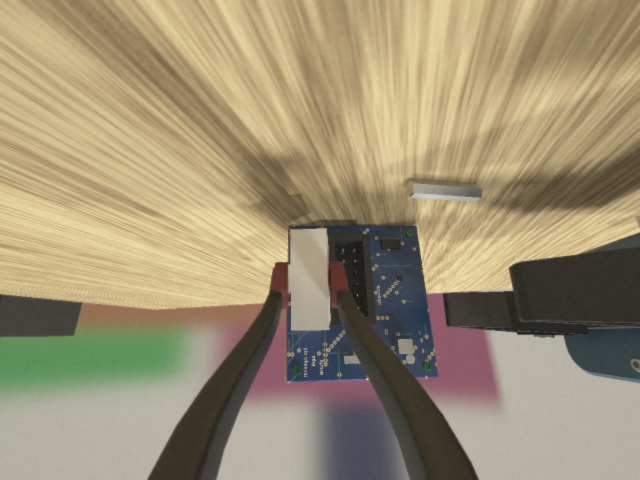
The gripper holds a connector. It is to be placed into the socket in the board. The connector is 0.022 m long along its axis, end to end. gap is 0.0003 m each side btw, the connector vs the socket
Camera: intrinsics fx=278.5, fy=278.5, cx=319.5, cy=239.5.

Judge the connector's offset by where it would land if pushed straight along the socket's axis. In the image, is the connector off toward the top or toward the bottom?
Bottom
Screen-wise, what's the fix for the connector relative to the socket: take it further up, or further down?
Take it further up on the screen.
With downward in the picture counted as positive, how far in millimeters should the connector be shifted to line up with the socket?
-2.3 mm
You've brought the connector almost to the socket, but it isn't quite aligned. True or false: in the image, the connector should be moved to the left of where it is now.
False
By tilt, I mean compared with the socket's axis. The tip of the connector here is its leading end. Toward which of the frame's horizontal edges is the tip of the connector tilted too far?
Toward the top edge
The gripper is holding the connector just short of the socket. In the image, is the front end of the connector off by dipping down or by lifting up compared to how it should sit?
up
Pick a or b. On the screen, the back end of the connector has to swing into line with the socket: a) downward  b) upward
b
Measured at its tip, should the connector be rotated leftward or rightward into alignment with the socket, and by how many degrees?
Leftward, 7°
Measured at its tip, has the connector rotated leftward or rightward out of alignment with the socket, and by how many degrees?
Rightward, 7°
